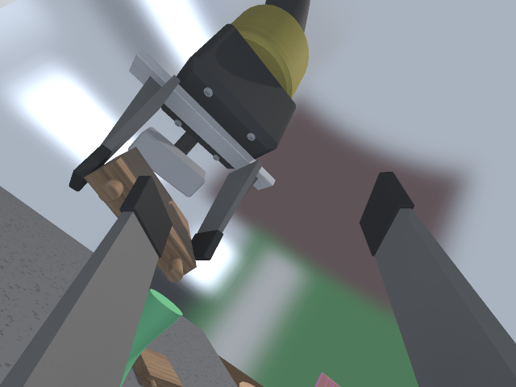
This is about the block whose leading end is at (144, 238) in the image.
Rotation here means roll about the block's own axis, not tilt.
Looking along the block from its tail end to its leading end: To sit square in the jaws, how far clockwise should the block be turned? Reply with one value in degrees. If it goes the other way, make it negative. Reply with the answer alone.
19
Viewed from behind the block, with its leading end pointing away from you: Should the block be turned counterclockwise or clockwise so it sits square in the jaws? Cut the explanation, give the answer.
Clockwise
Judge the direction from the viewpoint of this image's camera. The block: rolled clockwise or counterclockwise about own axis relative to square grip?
Clockwise
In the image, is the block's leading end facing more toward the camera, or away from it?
Toward
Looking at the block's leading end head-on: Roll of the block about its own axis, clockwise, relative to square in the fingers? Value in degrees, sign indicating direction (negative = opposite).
19
